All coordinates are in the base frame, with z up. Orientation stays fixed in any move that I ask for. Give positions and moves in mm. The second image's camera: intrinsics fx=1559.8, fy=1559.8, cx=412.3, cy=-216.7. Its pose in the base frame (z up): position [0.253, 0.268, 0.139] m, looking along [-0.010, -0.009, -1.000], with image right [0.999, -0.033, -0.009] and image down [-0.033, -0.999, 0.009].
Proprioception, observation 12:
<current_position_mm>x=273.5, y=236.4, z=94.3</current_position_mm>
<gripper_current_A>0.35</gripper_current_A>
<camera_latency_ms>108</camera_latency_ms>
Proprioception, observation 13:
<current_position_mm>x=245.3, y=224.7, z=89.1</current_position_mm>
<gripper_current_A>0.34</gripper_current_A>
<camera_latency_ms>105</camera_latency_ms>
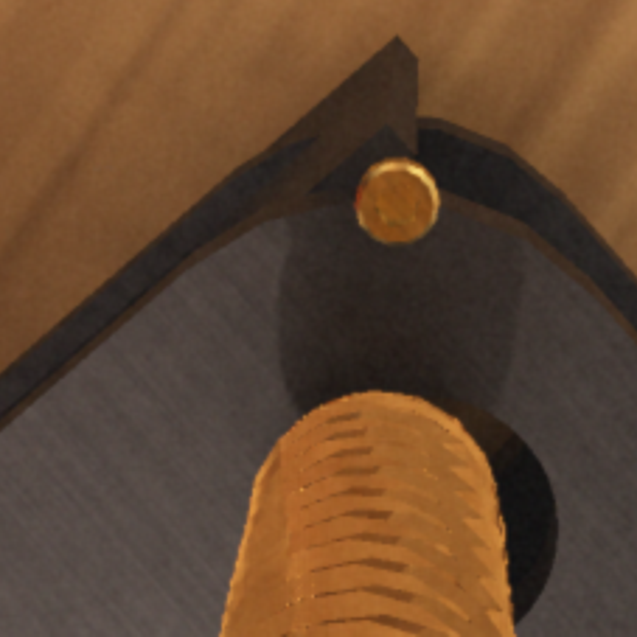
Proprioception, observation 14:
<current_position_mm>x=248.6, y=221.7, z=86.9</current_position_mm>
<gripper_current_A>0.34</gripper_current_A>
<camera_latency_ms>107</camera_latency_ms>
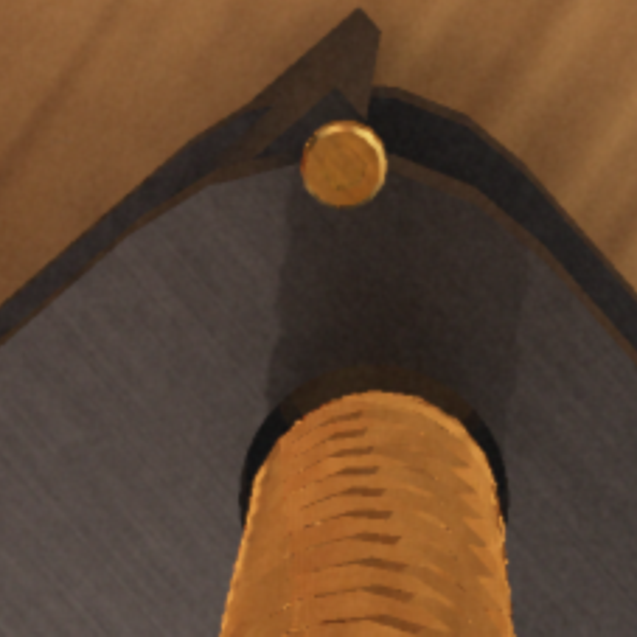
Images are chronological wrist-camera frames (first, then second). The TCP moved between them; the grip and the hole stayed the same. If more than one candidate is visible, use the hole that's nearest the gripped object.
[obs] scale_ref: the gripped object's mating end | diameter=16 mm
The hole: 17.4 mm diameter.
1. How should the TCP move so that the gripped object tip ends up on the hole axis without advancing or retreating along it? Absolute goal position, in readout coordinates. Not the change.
x=248.3, y=221.7, z=86.9
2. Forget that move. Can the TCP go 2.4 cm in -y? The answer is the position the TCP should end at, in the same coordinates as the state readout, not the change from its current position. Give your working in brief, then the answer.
Now at x=248.6, y=221.7, z=86.9
Move by x=0.0, y=-24.0, z=0.0
x: 248.6 + 0.0 = 248.6
y: 221.7 - 24.0 = 197.7
z: 86.9 + 0.0 = 86.9
Answer: x=248.6, y=197.7, z=86.9
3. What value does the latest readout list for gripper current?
0.34 A
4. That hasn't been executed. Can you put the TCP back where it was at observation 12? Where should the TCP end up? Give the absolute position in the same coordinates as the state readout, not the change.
x=273.5, y=236.4, z=94.3
